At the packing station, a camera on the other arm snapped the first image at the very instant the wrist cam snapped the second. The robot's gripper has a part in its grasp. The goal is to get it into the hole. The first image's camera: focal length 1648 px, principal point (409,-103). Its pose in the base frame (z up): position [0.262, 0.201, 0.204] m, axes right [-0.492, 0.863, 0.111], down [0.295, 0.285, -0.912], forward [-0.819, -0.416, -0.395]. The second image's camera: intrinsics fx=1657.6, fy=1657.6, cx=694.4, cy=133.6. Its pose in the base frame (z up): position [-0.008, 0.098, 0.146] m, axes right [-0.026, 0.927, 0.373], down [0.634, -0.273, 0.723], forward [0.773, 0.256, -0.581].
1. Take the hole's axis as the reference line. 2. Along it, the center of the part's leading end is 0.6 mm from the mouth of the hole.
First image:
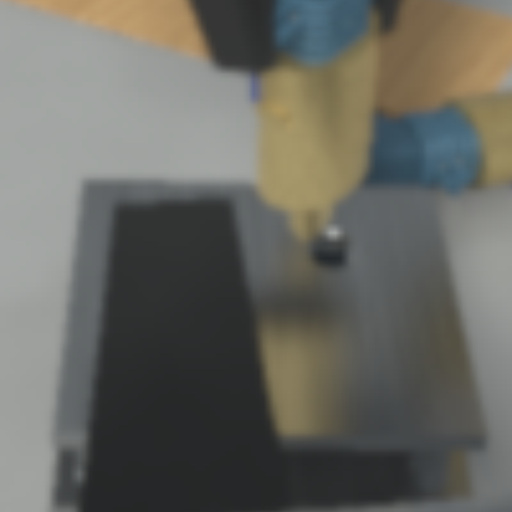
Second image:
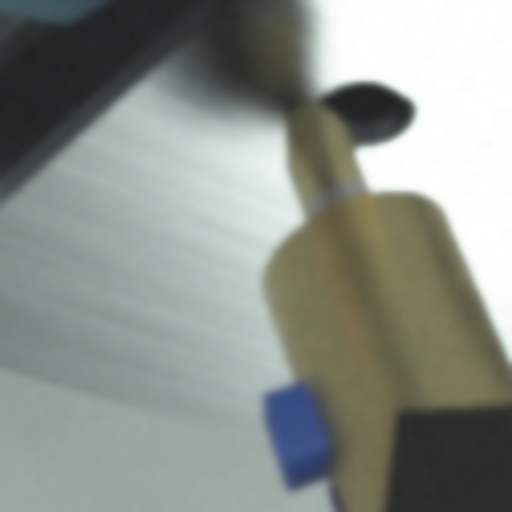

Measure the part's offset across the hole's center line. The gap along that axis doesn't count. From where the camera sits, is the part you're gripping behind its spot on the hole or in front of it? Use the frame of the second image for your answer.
In front
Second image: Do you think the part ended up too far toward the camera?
Yes
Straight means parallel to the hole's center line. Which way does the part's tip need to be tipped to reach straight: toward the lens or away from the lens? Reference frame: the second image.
Away from the lens, by 10°.
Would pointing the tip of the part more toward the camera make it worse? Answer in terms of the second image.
Yes
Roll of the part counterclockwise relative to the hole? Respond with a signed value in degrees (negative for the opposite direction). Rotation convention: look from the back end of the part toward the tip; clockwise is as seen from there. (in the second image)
-42
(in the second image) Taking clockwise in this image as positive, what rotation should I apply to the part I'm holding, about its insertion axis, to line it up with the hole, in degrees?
-42°
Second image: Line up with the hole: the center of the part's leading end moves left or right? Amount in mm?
4.4 mm right
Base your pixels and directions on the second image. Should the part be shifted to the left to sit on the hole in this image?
No
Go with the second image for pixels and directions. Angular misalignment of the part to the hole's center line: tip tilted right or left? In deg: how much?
2° left
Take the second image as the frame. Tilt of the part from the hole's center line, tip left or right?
left
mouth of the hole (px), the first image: (330,248)
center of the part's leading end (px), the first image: (309,229)
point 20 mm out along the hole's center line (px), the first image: (343,129)
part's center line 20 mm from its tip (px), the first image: (315,125)
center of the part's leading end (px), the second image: (306,123)
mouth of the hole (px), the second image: (367,114)
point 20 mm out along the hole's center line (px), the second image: (443,324)
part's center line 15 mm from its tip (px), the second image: (373,296)
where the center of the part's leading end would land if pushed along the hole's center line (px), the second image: (304,117)
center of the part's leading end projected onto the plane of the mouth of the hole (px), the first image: (309,232)
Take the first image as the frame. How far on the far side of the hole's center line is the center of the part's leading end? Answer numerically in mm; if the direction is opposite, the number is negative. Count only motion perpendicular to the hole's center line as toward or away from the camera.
3.6
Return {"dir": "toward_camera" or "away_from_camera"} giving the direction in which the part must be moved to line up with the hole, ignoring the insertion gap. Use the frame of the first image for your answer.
{"dir": "toward_camera"}
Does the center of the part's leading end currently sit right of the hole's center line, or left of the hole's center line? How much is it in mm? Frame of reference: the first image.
3.2 mm left
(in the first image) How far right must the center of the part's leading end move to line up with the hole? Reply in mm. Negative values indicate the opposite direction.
3.2
